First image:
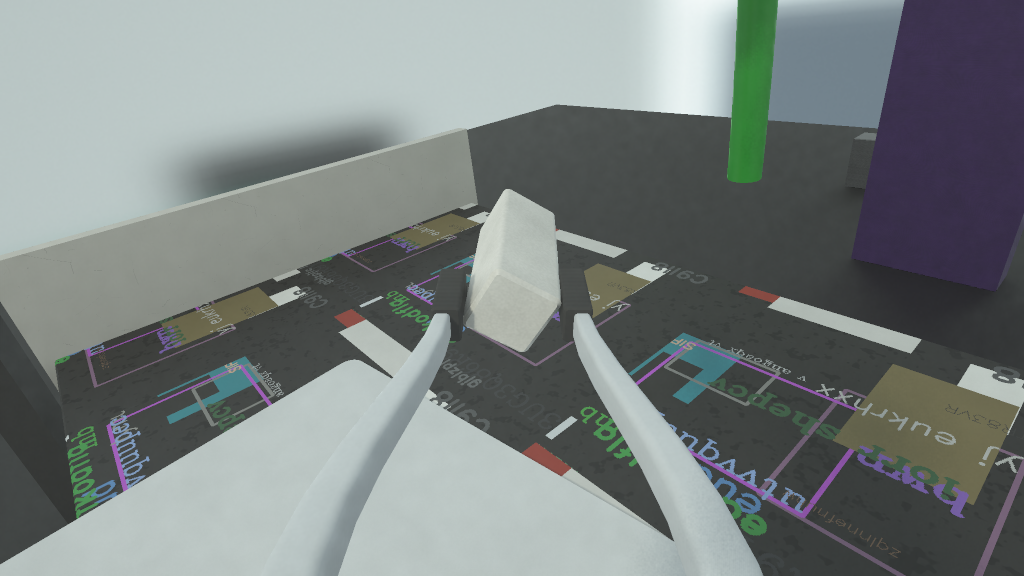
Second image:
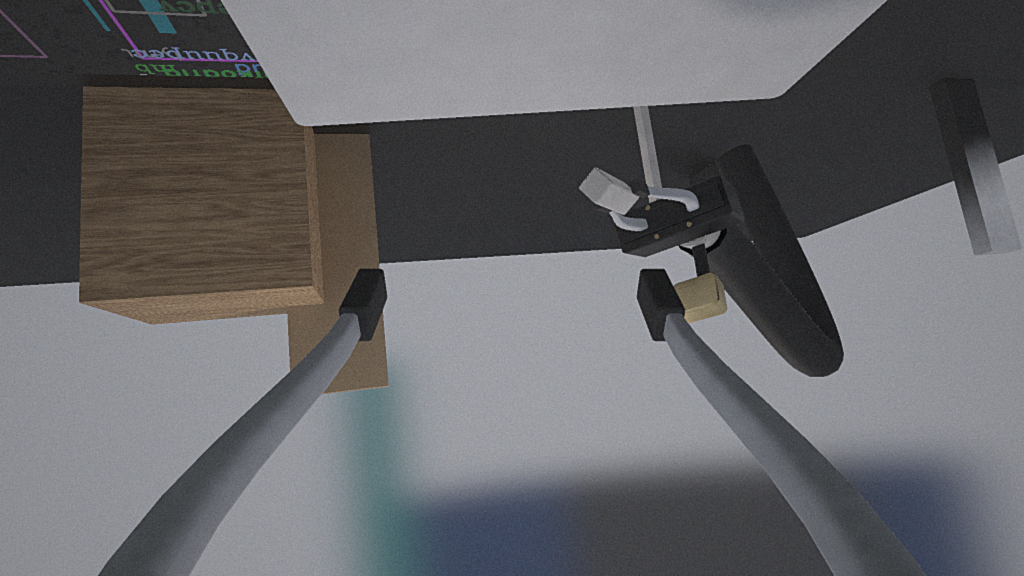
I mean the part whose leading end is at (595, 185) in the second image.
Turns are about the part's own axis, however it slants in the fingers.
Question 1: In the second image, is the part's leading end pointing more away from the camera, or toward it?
toward
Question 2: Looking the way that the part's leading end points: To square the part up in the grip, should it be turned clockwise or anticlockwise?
anticlockwise
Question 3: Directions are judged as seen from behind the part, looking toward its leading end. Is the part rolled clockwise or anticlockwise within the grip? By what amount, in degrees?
30° clockwise
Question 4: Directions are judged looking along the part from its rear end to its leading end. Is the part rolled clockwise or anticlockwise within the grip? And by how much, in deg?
30° clockwise
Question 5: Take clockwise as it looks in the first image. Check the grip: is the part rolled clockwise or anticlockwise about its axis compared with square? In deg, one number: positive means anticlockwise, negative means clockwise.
-30
